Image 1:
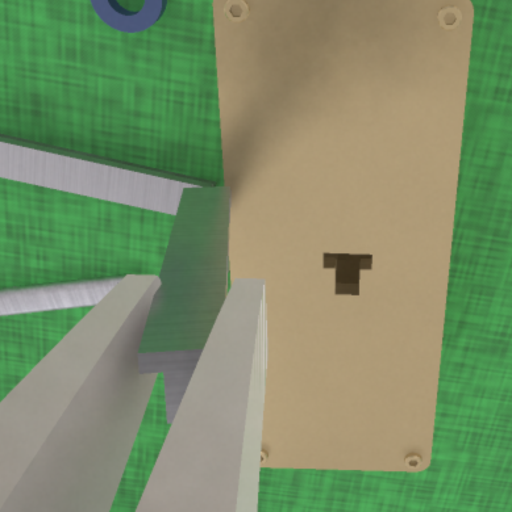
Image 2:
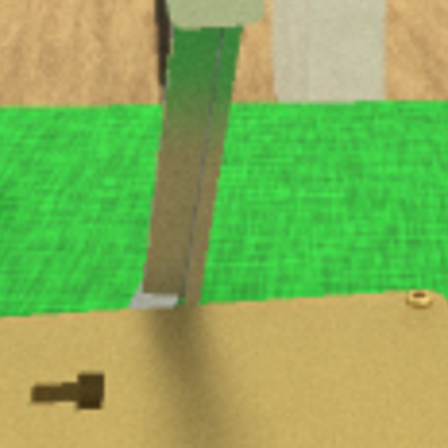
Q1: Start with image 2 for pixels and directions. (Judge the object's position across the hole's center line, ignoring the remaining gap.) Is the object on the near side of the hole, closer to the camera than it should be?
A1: No
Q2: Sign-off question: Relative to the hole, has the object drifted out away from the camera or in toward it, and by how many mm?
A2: Out away from the camera, 34.7 mm
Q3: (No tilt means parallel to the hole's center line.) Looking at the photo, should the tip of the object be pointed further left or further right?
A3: It should be pointed further right.
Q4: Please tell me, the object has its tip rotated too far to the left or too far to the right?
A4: Too far to the left.
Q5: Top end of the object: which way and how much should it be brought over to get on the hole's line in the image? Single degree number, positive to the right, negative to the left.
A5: -9°
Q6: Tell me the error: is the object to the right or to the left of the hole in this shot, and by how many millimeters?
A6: To the right, 21.3 millimeters
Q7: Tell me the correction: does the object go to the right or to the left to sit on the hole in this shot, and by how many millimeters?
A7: To the left, 21.3 millimeters
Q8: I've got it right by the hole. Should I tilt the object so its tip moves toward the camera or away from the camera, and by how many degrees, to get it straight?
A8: Tip toward the camera, 11°
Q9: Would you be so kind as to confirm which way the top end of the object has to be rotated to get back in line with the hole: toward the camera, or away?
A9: Away
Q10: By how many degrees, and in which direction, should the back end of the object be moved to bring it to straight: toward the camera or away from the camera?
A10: 11°, away from the camera
